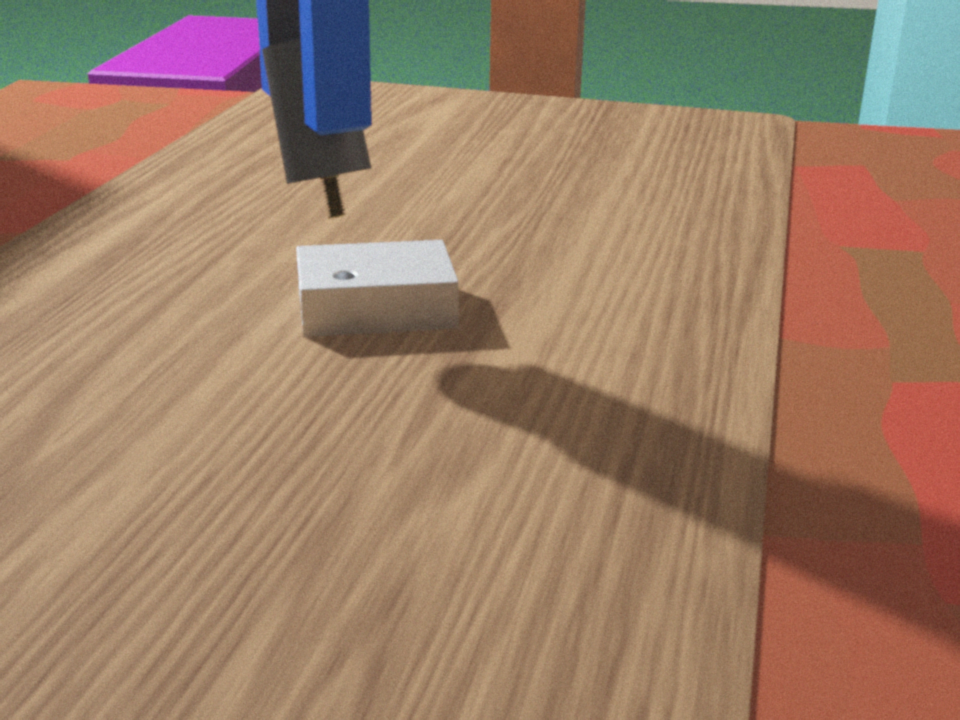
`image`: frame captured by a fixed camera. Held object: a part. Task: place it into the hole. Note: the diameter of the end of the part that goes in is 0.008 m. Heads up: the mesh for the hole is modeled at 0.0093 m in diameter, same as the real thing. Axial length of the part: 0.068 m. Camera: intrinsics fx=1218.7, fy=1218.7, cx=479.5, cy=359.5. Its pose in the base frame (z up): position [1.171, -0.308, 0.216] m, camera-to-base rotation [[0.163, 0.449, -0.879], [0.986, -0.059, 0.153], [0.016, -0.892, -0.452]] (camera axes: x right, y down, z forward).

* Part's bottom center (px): (337, 217)
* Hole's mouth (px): (344, 275)
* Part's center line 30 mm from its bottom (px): (322, 141)
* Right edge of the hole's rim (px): (355, 274)
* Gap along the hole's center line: 26.8 mm
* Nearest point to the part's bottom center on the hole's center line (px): (342, 213)
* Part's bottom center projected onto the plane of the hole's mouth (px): (340, 279)

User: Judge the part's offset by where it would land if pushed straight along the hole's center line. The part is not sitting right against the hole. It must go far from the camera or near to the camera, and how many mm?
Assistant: Far from the camera, by 4.7 mm.

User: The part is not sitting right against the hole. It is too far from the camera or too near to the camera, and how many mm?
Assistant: Too near to the camera, by 4.7 mm.

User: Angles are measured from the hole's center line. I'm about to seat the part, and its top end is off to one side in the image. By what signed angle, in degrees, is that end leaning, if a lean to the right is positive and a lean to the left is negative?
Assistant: -9.1°

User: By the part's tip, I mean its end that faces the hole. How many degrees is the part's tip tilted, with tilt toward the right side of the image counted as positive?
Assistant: 9.1°

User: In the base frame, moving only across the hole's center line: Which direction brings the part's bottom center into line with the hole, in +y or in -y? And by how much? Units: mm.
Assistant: +y, 2.2 mm

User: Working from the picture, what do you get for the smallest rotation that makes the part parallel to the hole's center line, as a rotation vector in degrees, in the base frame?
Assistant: [-8, 18, 0]

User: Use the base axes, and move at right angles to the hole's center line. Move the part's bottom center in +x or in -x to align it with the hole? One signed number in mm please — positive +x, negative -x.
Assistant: -4.6

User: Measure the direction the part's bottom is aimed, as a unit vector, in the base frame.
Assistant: [0.32, 0.14, -0.94]

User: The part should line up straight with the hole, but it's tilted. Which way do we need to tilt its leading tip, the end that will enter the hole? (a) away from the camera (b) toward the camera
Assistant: a

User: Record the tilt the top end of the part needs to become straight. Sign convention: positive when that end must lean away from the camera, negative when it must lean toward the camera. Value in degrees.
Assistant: -18.2°
